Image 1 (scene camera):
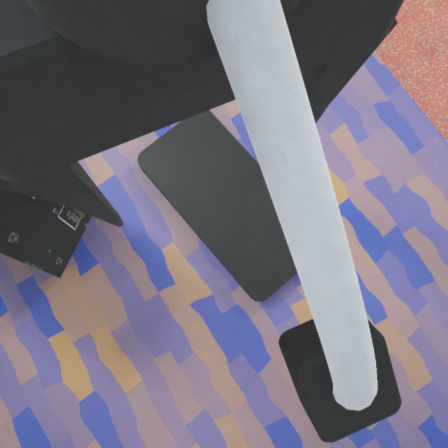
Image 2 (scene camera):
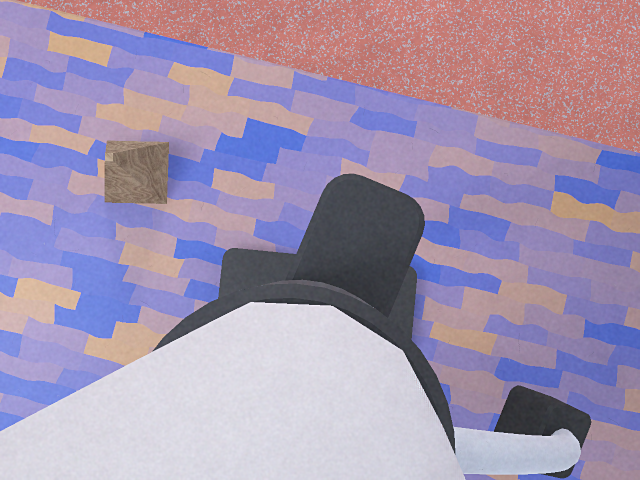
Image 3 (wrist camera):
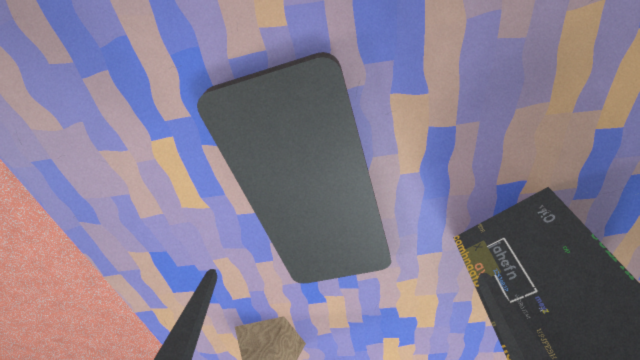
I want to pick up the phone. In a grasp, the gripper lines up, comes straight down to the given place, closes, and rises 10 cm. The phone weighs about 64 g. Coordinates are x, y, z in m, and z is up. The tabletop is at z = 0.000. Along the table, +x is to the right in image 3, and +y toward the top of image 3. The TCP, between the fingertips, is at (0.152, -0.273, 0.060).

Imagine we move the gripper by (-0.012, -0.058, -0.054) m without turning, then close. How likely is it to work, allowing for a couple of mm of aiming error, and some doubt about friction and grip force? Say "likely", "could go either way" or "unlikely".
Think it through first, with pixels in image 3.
Open fingertips: (237, 260) and (401, 262)
Their height above the table: 0.005 m
Way in: clear.
The fingers overlap it by 0.003 m from their tips.
Width at the pads: 0.068 m
Once gripped, the pads press on it about 5° from head-on.
Weight: about 64 g
Center of mass: (311, 194), 0.058 m horizontally from the middle of where it's gripped
The pads can hold that.
Answer: likely

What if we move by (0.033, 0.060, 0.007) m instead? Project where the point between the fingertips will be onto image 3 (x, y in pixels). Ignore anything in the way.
(474, 161)

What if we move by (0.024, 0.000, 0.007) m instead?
(408, 290)

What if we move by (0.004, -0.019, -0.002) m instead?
(354, 296)
